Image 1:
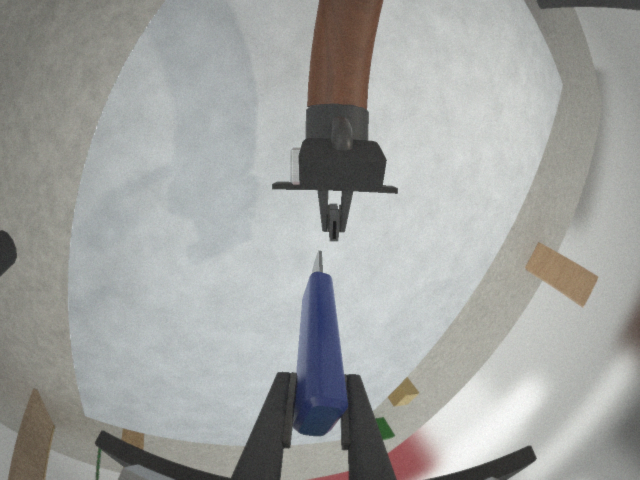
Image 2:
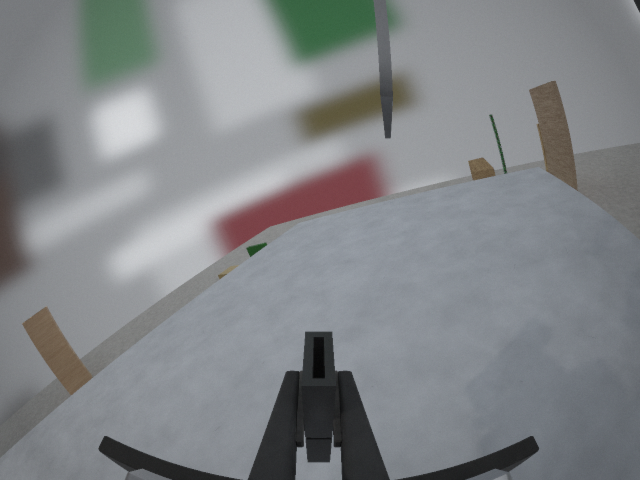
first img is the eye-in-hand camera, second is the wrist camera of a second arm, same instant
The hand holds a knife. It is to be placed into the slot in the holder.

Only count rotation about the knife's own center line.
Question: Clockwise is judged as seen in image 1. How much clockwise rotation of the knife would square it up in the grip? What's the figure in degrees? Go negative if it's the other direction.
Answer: -15.8
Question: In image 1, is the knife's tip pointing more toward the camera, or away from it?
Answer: away
